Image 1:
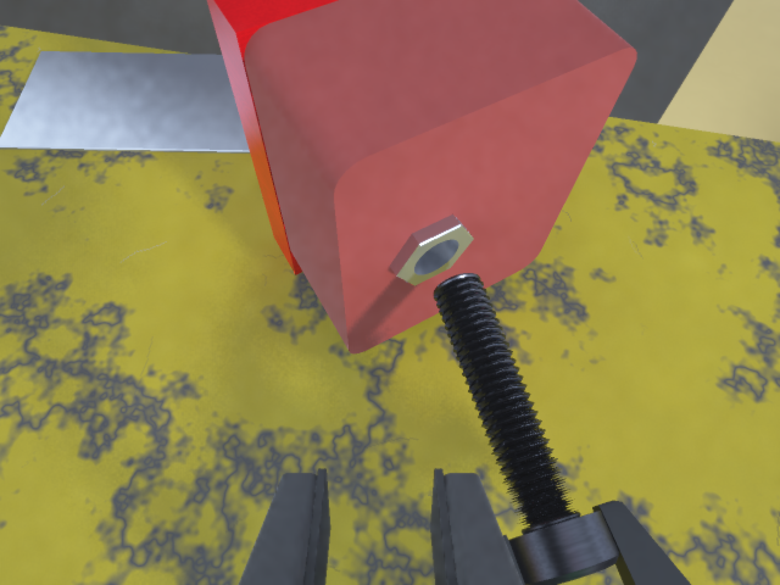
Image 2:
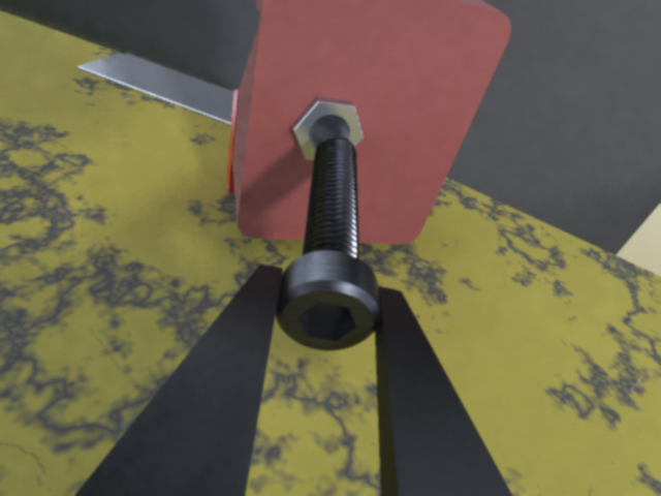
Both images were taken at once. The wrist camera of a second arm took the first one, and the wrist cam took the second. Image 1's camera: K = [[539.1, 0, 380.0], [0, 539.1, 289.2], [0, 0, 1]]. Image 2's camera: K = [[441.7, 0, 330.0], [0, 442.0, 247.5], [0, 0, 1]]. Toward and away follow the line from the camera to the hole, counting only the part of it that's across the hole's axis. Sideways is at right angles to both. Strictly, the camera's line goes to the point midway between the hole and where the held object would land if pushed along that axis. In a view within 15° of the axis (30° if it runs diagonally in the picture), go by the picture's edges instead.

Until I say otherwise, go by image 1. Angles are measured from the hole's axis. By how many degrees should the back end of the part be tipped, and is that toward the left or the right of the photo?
13°, toward the right.

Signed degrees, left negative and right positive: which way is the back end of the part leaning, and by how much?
-13°

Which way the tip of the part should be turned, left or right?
It should be turned to the left.

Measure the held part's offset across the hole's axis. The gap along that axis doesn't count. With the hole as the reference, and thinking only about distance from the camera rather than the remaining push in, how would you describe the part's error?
Further from the camera than the target
